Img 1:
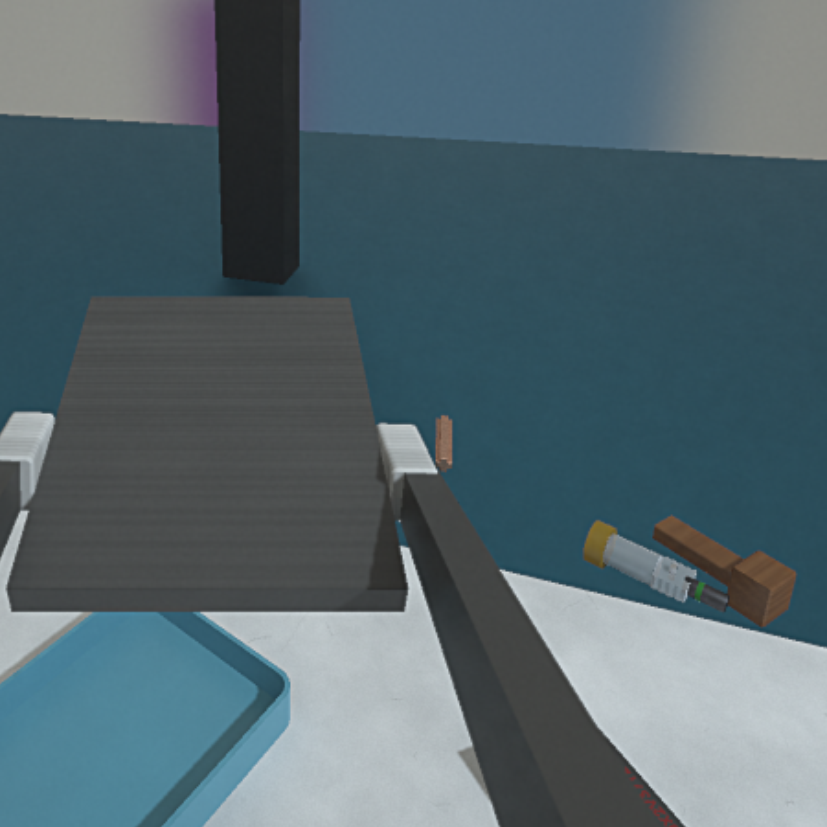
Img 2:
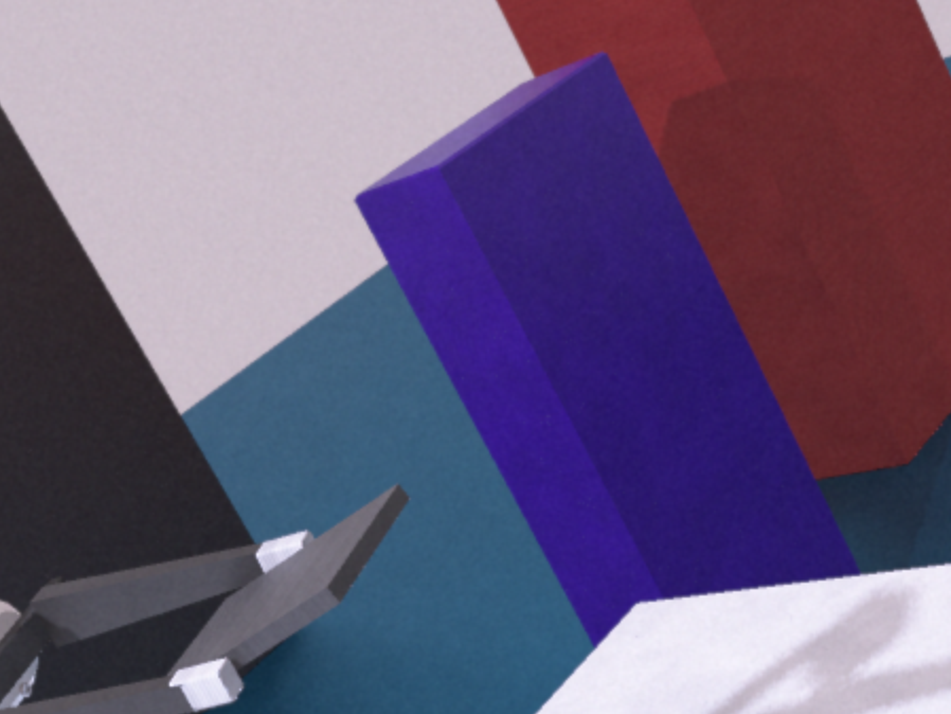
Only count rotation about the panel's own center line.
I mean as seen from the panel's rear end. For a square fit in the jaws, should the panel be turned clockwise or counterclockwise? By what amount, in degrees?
3 deg clockwise

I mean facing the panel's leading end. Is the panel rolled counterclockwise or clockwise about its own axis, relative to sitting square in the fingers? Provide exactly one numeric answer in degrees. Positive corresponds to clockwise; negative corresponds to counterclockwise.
+3

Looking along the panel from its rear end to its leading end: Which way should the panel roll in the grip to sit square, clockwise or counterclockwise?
Clockwise

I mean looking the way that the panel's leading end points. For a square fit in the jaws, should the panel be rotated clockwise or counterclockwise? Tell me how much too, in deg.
3 deg clockwise
